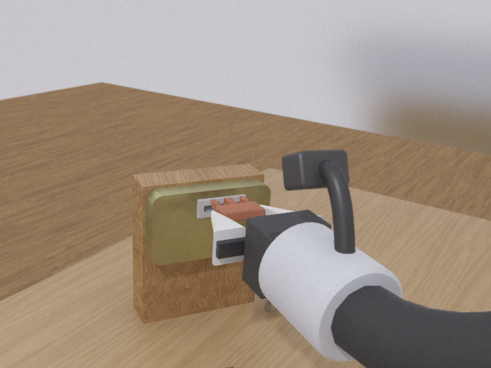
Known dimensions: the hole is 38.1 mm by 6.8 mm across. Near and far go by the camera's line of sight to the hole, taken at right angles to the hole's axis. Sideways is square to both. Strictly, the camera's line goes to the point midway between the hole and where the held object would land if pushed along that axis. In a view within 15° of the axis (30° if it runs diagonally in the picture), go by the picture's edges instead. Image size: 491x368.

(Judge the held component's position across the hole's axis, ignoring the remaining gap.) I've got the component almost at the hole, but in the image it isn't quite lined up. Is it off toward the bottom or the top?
top

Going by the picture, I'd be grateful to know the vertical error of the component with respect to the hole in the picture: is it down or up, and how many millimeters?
Up, 7.8 mm
